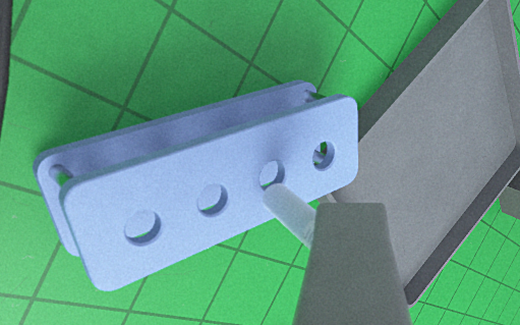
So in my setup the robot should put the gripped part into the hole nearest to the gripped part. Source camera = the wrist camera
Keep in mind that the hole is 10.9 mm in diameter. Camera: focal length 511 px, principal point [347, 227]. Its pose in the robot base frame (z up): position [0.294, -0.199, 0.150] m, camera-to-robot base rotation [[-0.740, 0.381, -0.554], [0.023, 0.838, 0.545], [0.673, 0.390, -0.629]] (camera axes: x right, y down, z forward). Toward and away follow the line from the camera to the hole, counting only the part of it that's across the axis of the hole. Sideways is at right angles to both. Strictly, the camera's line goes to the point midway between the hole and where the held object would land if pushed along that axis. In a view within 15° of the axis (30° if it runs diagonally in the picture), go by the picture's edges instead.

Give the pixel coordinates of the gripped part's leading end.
[274, 196]

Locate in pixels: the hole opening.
[273, 176]

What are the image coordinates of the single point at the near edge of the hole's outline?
[263, 169]

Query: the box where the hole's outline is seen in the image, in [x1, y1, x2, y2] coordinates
[260, 161, 286, 190]

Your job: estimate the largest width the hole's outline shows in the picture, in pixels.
31

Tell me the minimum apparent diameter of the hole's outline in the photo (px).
24

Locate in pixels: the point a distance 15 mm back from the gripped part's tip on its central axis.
[296, 215]

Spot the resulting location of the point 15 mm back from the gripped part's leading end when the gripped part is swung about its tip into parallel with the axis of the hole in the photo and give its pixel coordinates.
[301, 212]

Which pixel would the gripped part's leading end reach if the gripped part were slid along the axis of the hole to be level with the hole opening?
[264, 190]

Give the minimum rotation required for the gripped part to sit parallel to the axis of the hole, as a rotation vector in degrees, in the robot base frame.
[1, -8, 0]

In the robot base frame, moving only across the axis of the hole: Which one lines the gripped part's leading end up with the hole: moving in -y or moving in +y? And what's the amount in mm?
3.9 mm -y

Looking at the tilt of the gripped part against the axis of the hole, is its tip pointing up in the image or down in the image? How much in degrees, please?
6° up

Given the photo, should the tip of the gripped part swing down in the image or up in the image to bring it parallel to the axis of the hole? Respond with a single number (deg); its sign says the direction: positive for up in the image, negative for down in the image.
-6

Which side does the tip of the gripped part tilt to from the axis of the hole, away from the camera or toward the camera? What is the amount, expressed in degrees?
5° away

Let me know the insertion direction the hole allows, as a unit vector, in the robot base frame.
[0.00, 0.00, -1.00]

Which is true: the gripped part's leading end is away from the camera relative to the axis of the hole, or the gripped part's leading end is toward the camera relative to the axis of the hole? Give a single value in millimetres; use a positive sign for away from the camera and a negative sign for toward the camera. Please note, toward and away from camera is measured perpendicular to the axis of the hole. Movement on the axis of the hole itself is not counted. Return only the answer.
-0.3

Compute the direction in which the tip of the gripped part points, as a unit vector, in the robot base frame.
[-0.13, -0.02, -0.99]
